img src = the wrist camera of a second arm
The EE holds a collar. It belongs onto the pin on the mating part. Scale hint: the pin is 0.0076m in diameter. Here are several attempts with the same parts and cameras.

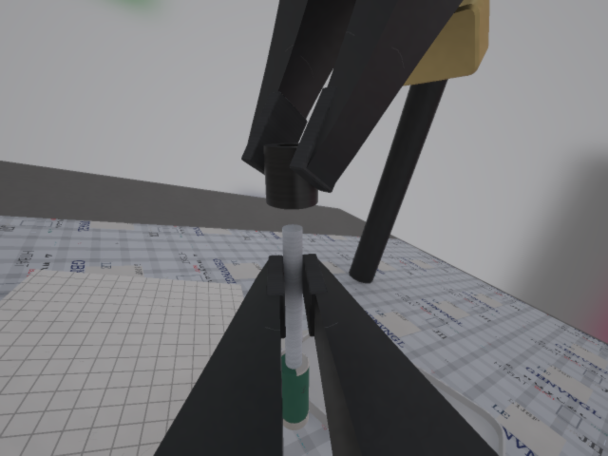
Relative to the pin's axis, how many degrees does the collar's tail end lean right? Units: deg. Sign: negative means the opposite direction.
0.0
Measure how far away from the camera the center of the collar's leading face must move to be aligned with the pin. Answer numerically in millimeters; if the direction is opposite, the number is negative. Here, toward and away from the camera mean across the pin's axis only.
0.0
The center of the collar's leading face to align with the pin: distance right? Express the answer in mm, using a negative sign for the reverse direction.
0.0
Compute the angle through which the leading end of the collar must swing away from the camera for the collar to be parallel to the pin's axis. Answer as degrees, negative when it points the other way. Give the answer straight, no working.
0.0
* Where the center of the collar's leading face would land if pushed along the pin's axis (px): (292, 228)
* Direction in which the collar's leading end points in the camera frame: [-0.01, 0.93, 0.36]

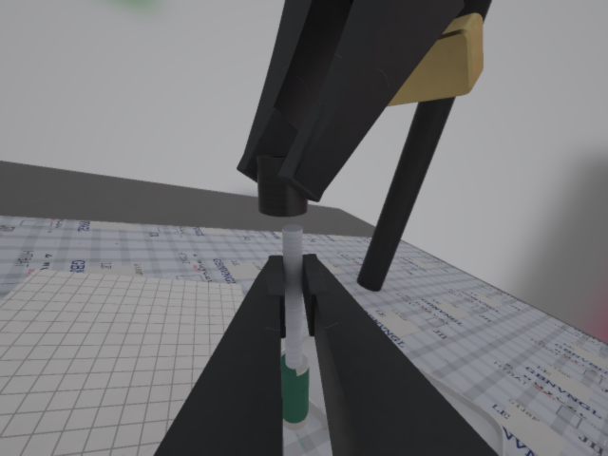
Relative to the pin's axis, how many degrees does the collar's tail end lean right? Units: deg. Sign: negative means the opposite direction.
1.2
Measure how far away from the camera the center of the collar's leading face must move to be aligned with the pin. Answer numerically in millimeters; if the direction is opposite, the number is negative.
-3.7
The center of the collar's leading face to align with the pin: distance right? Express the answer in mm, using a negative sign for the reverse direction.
3.3
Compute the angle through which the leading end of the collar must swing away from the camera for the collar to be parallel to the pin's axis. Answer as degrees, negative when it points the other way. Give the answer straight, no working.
2.8
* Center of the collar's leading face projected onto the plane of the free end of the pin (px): (283, 224)
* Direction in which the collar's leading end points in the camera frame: [-0.02, 0.95, 0.32]

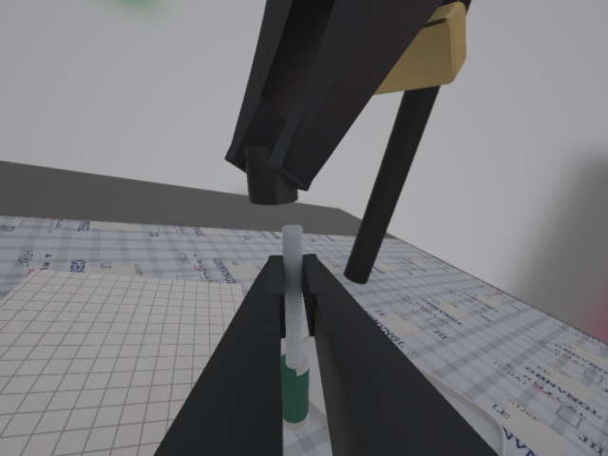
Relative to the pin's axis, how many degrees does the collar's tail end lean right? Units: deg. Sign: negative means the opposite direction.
-1.5
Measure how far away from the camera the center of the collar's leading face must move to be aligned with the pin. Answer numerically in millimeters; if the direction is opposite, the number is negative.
-6.4
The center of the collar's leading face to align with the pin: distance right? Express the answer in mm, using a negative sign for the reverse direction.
6.7
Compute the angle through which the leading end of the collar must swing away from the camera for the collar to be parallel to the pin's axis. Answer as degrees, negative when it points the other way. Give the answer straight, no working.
4.4
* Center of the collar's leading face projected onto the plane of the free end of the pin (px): (274, 222)
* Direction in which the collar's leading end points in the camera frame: [0.03, 0.96, 0.29]

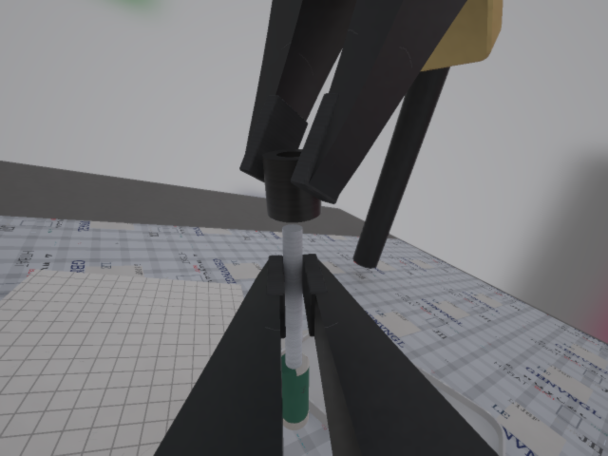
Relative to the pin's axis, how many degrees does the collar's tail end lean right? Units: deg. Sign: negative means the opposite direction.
-1.8
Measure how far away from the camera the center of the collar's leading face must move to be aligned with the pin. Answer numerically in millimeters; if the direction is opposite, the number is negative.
5.2
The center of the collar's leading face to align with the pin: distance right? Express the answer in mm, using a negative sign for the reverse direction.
-0.8
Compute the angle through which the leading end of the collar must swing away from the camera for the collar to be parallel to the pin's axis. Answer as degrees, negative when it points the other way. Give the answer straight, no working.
-3.7
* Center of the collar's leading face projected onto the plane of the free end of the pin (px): (294, 233)
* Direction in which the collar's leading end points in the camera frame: [0.02, 0.91, 0.42]

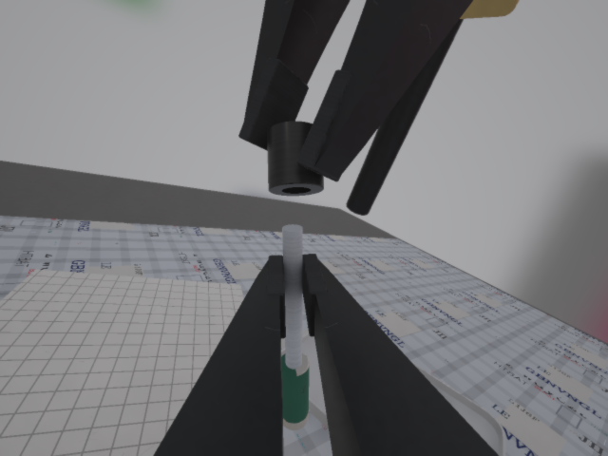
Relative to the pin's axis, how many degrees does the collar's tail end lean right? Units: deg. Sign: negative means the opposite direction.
-1.4
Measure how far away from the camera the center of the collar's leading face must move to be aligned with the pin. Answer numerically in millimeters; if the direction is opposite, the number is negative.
5.2
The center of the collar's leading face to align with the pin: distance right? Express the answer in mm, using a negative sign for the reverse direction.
-1.4
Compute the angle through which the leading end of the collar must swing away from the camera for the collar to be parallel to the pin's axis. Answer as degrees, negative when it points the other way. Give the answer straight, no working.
26.5
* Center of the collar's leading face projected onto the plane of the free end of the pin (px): (296, 233)
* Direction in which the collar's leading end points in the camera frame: [0.04, 1.00, -0.09]

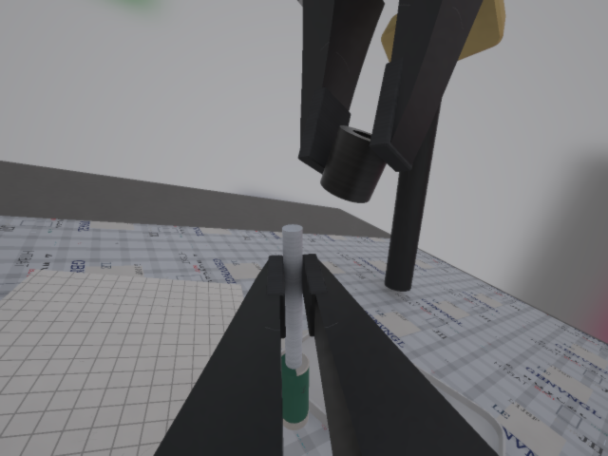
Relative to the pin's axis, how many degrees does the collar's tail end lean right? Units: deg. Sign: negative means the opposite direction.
17.2
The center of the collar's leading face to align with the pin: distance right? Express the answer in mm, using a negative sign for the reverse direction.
-18.5
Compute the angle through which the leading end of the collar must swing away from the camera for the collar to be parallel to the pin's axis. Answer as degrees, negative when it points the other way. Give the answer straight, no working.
-7.5
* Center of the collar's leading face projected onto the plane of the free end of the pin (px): (342, 228)
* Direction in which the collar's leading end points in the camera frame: [-0.29, 0.83, 0.48]

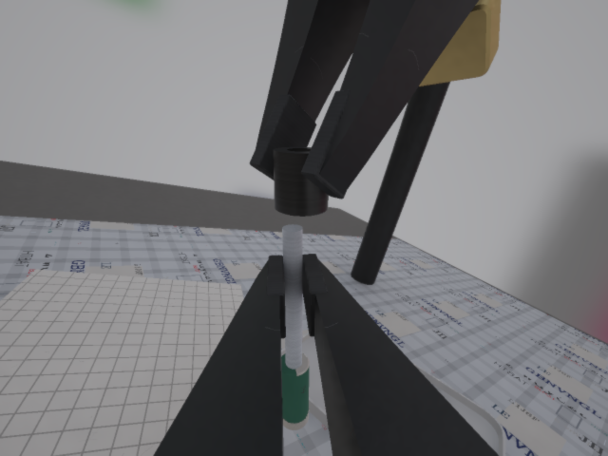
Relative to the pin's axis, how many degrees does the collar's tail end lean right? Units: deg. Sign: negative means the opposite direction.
0.7
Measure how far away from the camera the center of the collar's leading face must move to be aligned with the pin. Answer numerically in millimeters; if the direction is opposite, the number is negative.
3.3
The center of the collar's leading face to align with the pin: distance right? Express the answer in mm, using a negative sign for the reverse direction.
-3.2
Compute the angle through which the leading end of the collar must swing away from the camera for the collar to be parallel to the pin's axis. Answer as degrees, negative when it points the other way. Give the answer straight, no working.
-0.7
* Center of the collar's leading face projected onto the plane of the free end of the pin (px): (301, 231)
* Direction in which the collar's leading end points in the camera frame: [-0.02, 0.93, 0.38]

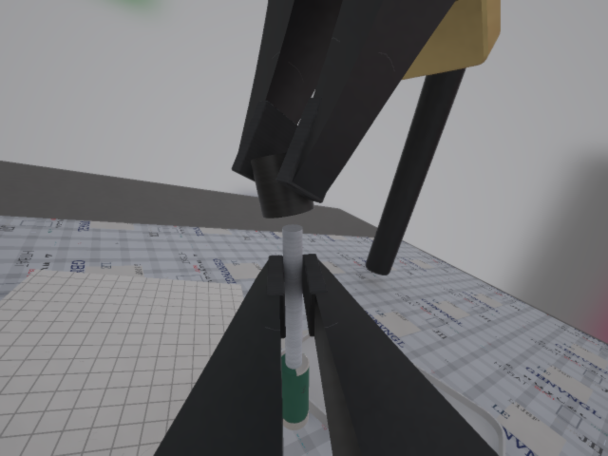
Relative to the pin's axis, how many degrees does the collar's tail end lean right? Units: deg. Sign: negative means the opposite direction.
-9.8
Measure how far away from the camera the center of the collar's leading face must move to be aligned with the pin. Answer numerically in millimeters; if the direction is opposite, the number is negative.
2.8
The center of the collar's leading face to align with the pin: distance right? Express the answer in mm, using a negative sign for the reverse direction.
1.3
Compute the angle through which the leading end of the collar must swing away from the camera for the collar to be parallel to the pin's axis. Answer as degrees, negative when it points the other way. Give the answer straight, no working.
9.9
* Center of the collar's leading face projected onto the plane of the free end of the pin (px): (288, 230)
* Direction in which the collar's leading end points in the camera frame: [0.17, 0.96, 0.21]
